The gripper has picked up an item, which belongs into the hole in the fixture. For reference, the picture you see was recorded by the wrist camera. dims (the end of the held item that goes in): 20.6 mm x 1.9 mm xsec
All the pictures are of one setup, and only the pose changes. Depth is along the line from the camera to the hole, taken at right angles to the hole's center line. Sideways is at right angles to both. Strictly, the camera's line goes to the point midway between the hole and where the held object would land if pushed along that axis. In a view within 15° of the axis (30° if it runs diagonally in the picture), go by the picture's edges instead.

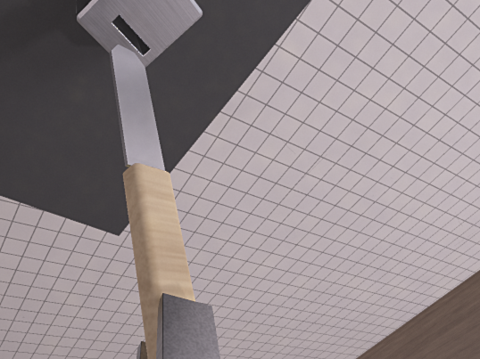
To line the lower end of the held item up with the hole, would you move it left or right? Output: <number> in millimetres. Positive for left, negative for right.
-4.9
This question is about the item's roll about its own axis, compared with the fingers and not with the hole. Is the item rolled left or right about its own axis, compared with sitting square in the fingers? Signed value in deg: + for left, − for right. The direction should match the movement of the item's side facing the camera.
-12.3
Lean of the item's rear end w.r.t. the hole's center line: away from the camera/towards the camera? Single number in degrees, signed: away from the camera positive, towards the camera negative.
20.3
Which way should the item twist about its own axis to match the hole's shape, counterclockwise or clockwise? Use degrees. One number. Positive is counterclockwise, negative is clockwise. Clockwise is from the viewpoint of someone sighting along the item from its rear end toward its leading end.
-14.1
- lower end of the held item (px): [125, 49]
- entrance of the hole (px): [131, 36]

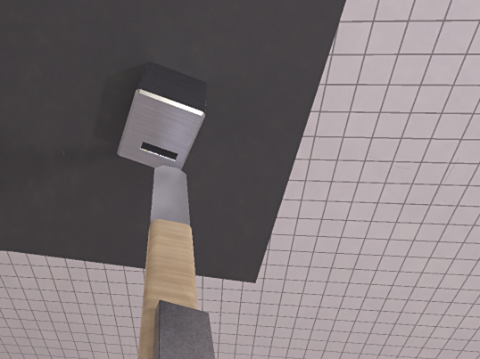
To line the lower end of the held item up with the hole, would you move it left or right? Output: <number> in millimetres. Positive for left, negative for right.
9.4
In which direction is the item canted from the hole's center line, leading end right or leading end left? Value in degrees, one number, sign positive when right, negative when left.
-4.0
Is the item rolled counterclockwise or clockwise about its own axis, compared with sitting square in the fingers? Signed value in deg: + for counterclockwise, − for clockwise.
7.0
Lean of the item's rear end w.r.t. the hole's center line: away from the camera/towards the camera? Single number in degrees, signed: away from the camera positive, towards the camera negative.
-11.2
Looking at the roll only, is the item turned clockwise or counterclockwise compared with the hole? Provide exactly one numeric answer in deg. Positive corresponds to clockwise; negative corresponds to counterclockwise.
-7.0
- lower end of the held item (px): [170, 167]
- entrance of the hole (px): [159, 151]

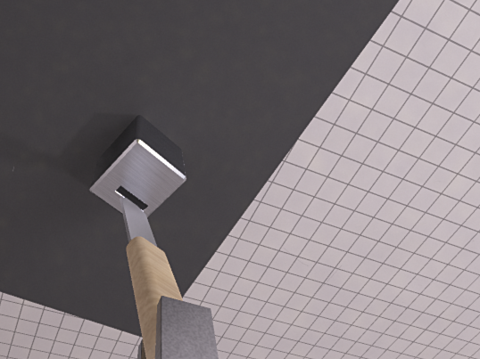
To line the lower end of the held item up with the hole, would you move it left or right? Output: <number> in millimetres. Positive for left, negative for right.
-0.1
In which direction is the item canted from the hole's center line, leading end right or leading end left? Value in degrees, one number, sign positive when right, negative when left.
-6.9
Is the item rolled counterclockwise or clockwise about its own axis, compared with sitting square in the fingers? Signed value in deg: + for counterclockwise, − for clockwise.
-22.9
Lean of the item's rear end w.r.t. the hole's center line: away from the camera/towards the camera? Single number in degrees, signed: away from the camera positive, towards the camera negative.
-12.7
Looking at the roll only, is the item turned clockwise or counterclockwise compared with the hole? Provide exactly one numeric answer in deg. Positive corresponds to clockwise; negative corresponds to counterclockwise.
-0.7
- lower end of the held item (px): [131, 202]
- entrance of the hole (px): [132, 198]

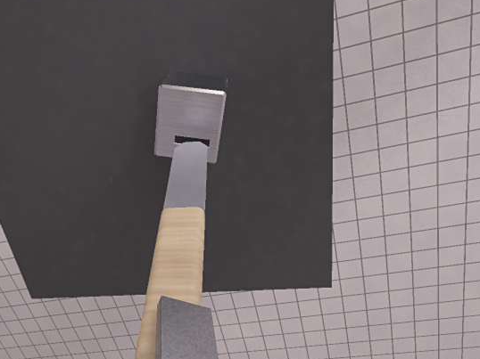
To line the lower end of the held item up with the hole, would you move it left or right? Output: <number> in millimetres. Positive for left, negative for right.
0.0
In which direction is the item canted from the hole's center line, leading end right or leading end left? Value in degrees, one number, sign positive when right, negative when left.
-4.3
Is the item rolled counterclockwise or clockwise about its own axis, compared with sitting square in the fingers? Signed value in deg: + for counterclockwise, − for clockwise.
25.8
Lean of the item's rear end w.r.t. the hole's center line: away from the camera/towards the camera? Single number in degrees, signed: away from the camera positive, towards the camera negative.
7.0
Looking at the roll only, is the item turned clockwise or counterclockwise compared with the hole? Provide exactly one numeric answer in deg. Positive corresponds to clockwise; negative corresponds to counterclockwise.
-10.9
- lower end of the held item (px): [191, 142]
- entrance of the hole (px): [191, 141]

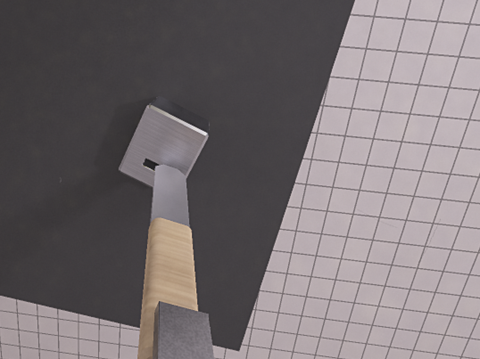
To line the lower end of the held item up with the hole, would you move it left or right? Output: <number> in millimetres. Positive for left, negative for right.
5.6
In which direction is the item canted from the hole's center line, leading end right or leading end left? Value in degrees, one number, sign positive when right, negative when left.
-8.6
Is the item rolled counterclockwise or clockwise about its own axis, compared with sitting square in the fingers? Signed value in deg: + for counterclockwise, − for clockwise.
-0.7
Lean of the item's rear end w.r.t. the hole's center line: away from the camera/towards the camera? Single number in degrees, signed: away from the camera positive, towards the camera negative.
4.7
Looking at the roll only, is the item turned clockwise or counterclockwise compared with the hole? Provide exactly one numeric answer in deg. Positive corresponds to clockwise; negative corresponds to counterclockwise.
-5.2
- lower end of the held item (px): [170, 167]
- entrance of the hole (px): [160, 169]

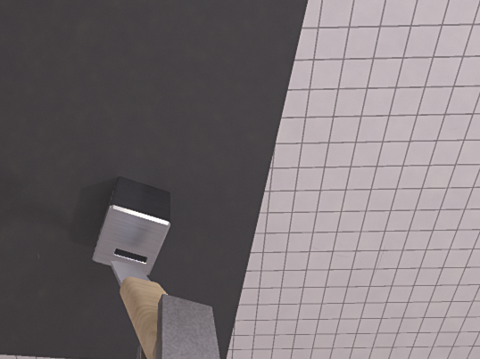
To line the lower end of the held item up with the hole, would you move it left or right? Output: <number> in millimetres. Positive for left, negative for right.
-4.2
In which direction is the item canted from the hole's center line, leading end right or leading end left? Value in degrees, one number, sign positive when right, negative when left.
-8.4
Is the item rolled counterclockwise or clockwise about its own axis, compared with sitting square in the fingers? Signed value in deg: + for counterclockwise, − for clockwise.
-1.2
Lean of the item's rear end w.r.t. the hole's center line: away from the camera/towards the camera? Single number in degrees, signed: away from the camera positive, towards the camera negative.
-29.1
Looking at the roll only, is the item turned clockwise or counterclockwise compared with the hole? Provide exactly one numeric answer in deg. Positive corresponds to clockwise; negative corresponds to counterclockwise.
-0.5
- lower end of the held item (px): [123, 263]
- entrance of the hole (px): [130, 255]

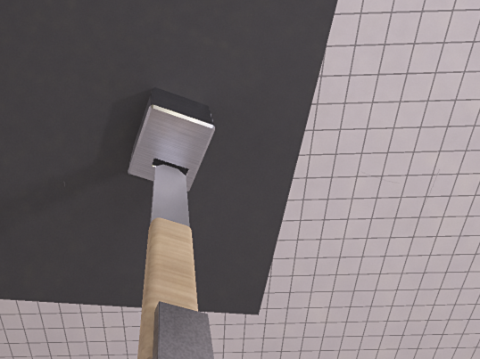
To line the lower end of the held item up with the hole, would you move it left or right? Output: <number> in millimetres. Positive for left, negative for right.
0.0
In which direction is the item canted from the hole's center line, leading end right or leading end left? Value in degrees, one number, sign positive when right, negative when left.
0.0
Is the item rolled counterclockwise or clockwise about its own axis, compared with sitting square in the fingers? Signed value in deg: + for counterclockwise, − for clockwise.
0.0
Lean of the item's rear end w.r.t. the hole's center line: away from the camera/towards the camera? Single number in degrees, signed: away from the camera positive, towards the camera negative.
0.0
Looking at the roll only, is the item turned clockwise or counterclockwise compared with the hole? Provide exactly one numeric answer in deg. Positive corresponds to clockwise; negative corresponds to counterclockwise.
0.0
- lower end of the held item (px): [170, 167]
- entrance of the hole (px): [170, 167]

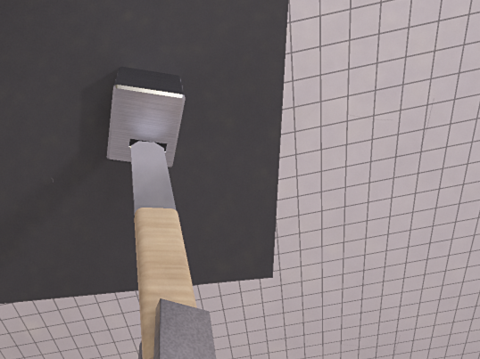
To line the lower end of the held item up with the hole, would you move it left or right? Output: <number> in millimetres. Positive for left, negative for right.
-1.1
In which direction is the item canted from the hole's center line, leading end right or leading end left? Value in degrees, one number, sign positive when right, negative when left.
-4.2
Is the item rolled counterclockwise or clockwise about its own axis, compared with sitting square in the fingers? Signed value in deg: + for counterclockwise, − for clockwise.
12.4
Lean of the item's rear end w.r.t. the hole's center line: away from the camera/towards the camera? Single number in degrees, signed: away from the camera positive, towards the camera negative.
4.4
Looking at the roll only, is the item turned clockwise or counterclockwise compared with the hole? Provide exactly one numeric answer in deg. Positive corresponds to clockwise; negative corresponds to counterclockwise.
-2.2
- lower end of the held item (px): [146, 142]
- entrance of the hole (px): [148, 145]
